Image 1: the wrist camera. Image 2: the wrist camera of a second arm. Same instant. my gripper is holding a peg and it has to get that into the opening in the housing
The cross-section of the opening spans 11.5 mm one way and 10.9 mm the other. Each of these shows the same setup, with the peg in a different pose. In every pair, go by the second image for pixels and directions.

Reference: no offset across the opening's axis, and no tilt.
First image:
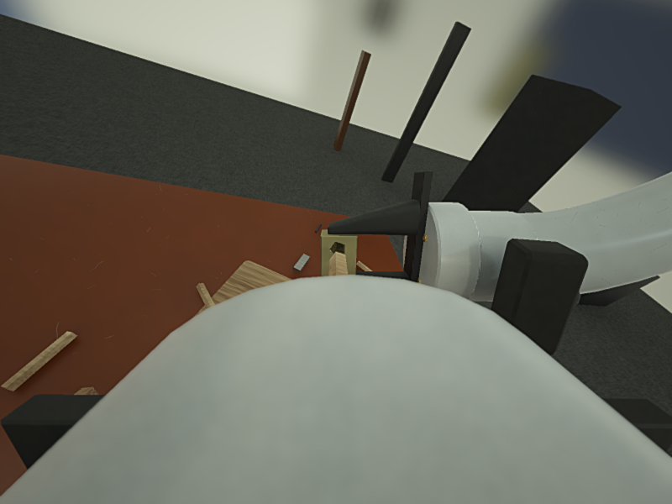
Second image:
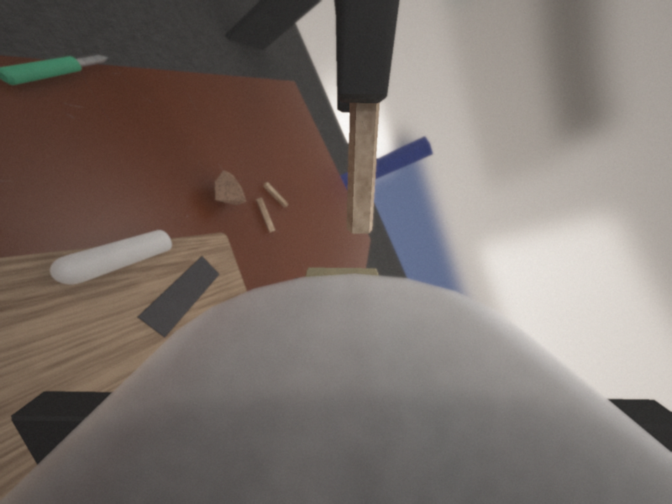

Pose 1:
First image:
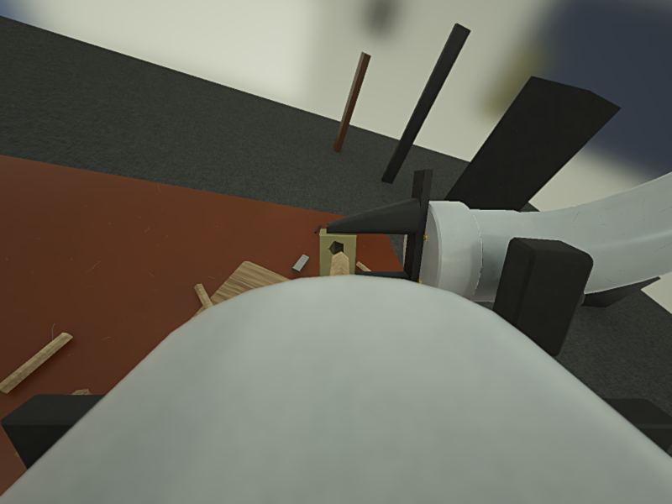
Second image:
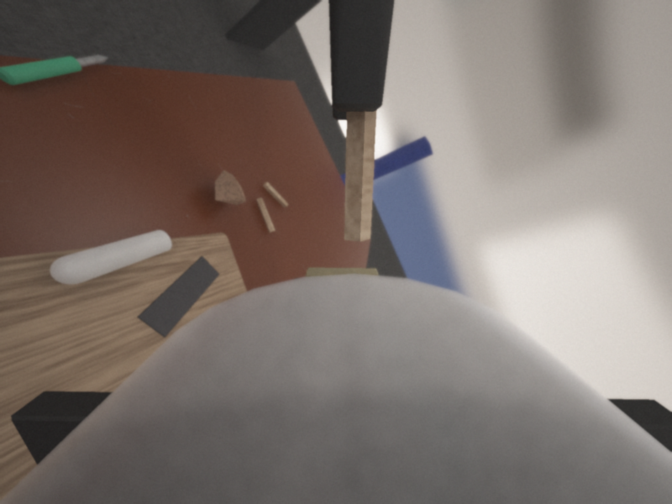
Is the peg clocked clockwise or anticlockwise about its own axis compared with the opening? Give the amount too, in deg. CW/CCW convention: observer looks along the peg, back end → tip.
Clockwise, 25.4 degrees
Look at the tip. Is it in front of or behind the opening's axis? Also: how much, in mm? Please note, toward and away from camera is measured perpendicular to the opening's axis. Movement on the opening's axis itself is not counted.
In front, 2.2 mm
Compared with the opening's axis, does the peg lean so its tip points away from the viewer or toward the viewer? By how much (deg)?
Toward, 2.0 degrees
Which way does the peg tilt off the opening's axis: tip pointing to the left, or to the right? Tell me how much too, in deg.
Right, 0.4 degrees
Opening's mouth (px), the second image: (357, 279)
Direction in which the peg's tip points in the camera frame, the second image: [-0.01, 0.96, 0.30]

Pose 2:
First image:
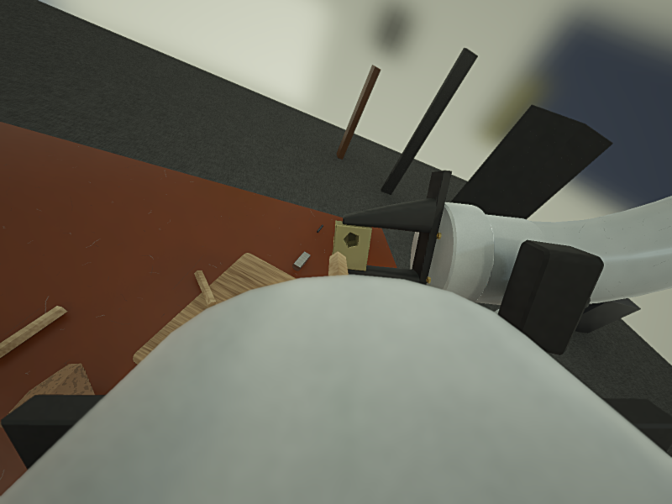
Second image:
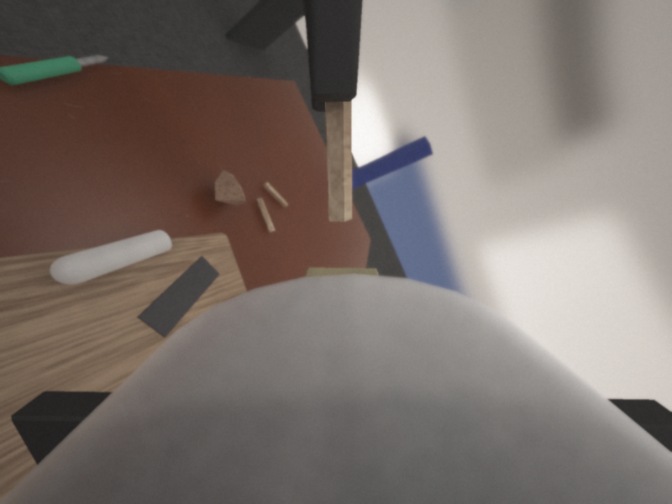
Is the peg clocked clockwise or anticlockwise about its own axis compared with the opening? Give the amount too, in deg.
Clockwise, 13.3 degrees
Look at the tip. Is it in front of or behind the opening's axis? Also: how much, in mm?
Behind, 9.3 mm
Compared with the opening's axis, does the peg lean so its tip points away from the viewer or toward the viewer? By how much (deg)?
Away, 0.1 degrees
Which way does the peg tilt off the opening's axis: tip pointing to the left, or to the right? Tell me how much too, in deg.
Right, 1.8 degrees
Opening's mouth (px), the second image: (357, 279)
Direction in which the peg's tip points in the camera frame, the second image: [0.02, 0.94, 0.33]

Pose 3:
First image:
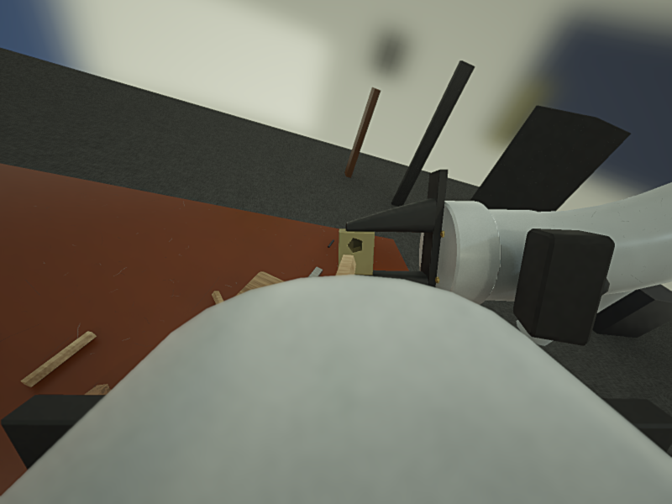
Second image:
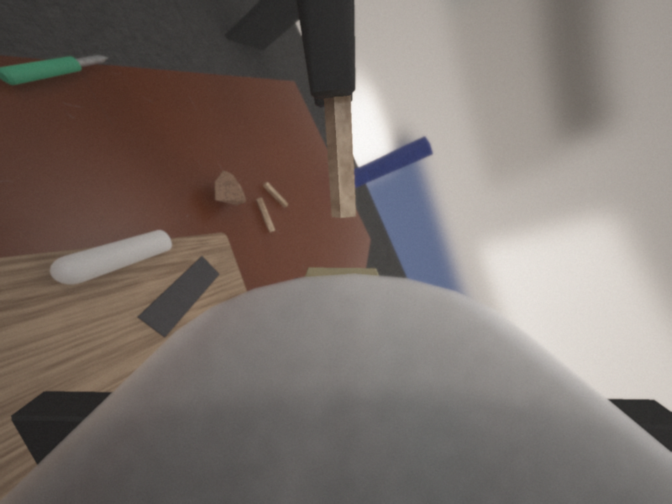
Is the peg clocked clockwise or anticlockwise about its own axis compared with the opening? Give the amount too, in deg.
Anticlockwise, 17.3 degrees
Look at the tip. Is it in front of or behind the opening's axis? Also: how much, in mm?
Behind, 5.3 mm
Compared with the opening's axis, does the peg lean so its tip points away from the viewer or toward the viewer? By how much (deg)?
Toward, 5.1 degrees
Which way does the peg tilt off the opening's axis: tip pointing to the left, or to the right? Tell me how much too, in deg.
Right, 4.4 degrees
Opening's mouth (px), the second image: (357, 279)
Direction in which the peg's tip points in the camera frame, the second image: [0.06, 0.97, 0.24]
